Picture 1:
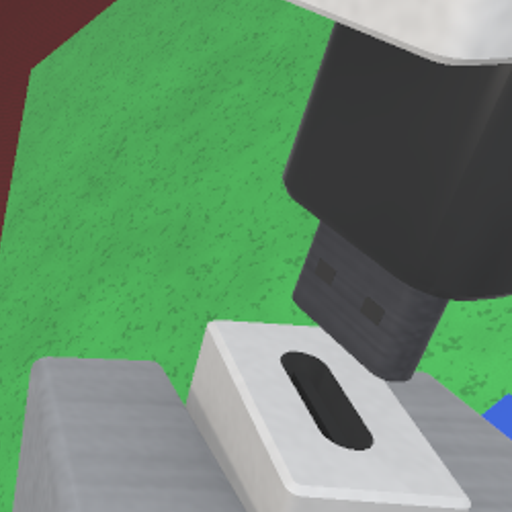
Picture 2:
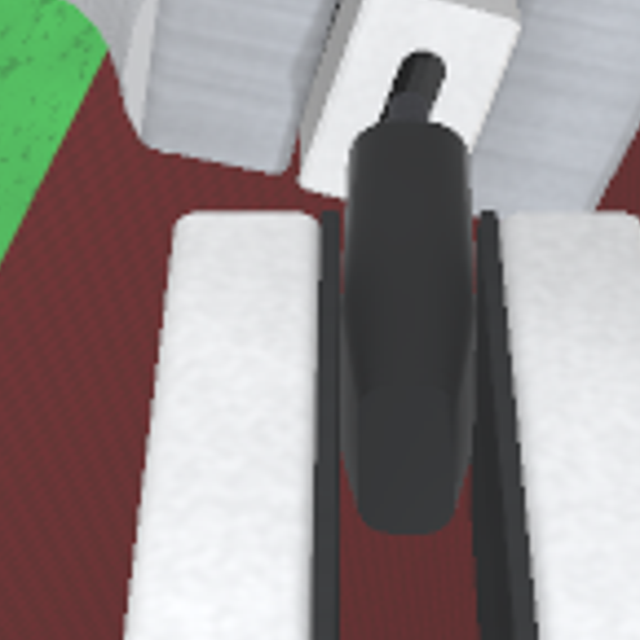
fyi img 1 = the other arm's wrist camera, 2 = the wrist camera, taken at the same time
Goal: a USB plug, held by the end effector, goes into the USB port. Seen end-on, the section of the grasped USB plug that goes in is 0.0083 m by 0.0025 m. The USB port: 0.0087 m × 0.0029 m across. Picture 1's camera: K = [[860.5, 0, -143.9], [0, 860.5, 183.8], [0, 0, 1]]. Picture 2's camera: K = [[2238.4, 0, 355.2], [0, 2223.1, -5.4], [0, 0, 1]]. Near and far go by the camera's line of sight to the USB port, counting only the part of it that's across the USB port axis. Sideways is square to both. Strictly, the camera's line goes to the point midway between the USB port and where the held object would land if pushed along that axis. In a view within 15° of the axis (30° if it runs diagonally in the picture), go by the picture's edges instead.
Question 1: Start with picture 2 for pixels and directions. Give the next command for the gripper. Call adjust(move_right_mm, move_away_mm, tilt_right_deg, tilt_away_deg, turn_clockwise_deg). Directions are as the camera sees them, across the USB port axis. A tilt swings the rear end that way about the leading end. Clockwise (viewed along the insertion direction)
adjust(0.0, 0.0, 1, 2, 17)
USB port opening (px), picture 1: [324, 397]
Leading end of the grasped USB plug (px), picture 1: [346, 336]
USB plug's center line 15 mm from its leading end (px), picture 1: [450, 94]
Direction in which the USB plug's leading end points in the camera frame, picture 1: [-0.06, 0.87, 0.48]
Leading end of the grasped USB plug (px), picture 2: [408, 150]
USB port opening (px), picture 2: [407, 110]
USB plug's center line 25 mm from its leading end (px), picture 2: [407, 414]
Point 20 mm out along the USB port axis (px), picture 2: [415, 309]
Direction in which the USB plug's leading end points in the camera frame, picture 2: [0.02, -0.46, 0.89]
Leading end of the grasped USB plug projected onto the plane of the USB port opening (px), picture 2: [406, 109]
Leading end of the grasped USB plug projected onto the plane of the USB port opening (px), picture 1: [324, 397]
